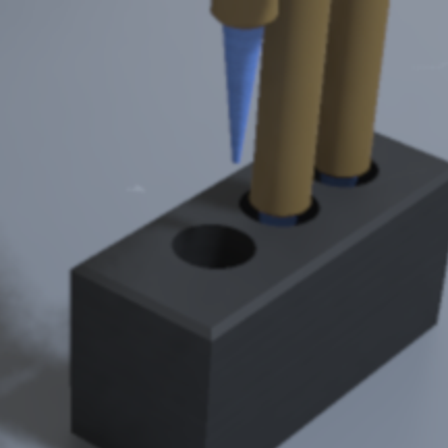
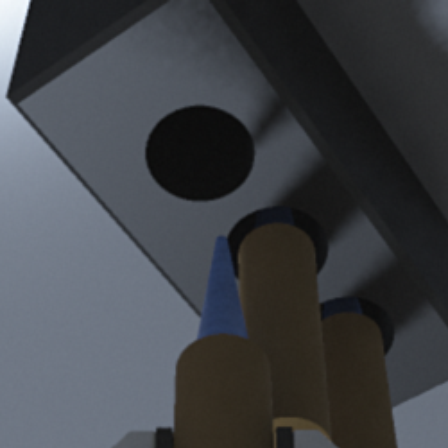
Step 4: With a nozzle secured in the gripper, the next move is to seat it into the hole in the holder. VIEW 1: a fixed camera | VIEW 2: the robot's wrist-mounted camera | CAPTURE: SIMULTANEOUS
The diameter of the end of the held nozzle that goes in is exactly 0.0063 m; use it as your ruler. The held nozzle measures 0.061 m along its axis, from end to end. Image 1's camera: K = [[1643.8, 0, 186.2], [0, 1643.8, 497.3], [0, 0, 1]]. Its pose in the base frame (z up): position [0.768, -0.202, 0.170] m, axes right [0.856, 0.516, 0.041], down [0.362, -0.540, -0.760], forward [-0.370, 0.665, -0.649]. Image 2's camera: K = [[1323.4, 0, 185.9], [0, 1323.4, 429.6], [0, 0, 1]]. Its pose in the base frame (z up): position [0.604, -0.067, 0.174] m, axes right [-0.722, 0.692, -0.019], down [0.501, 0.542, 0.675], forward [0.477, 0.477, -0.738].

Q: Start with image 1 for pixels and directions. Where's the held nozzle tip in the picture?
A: (235, 162)
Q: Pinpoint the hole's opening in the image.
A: (214, 246)
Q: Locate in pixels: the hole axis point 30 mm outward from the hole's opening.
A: (224, 67)
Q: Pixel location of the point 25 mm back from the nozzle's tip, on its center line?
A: (244, 5)
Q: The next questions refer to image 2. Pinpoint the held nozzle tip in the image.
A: (221, 239)
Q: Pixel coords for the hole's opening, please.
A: (199, 154)
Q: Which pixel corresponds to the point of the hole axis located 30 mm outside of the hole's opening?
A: (196, 304)
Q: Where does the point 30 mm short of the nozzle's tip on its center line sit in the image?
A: (223, 408)
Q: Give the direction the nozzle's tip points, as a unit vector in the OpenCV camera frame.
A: [0.01, -0.67, 0.75]
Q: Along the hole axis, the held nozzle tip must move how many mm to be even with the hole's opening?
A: 12.9 mm
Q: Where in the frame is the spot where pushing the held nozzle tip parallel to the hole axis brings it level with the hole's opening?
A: (221, 180)
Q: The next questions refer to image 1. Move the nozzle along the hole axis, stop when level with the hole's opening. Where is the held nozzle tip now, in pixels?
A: (230, 235)
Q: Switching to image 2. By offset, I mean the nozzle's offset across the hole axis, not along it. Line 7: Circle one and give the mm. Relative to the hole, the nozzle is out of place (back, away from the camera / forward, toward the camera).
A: Back, away from the camera, 3.5 mm
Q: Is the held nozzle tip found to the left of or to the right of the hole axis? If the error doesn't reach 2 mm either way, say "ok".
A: Right
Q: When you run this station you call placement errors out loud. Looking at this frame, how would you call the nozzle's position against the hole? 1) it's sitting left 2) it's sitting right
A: 2
